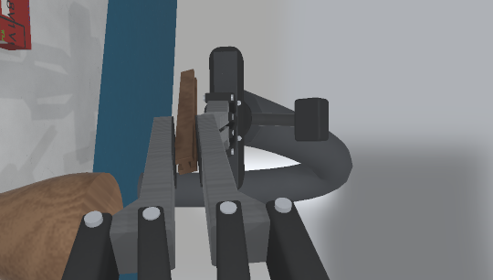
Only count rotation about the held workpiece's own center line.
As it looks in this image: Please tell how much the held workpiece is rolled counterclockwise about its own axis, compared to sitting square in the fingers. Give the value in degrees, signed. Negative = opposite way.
15
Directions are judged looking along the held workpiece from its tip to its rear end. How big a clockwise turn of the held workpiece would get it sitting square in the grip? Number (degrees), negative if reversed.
-15
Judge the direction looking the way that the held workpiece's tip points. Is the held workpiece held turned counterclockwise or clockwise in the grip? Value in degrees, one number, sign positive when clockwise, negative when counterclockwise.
-15
